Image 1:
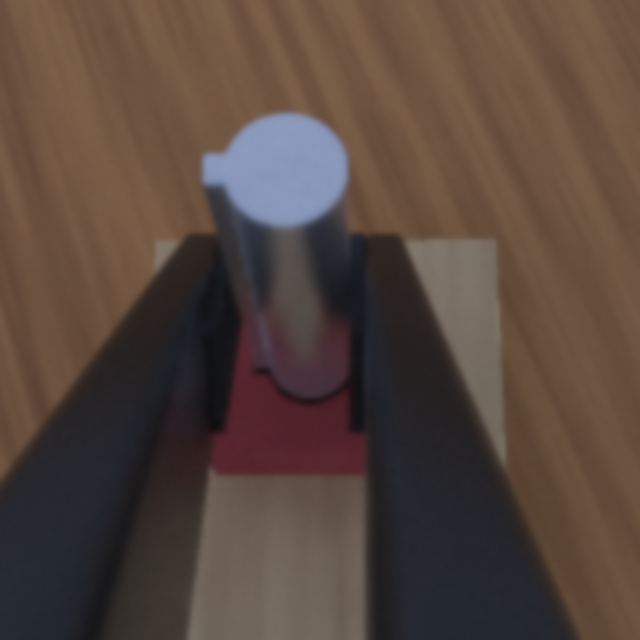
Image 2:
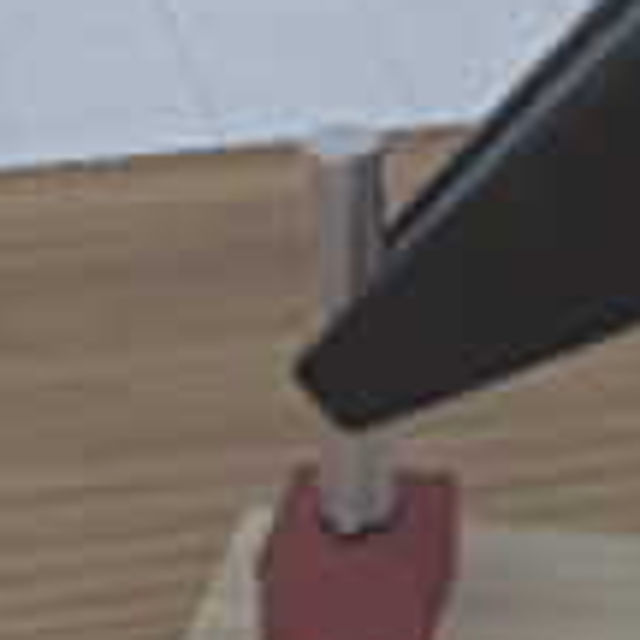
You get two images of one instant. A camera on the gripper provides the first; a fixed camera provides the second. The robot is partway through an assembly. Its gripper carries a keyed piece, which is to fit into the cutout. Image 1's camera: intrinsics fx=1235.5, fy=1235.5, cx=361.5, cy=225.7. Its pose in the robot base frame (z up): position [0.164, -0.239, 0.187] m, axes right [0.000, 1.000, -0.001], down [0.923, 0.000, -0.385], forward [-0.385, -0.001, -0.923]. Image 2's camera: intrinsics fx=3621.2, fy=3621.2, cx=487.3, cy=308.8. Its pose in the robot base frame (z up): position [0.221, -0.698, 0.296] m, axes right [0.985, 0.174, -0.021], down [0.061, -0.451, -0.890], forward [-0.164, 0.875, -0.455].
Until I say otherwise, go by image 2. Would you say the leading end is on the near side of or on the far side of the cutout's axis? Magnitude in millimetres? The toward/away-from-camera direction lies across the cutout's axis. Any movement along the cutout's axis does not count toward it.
0.1 mm to the near side
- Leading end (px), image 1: (310, 357)
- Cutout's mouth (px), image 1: (311, 360)
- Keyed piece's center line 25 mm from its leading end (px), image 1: (302, 295)
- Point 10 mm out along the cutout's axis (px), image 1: (308, 338)
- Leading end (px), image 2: (357, 507)
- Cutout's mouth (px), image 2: (358, 514)
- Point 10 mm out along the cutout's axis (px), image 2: (355, 455)
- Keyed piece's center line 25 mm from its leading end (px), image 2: (351, 357)
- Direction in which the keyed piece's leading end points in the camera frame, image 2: [0.02, 0.89, 0.45]
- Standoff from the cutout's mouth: 1.2 mm
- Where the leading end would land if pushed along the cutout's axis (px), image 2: (357, 514)
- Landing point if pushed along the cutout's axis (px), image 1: (310, 359)
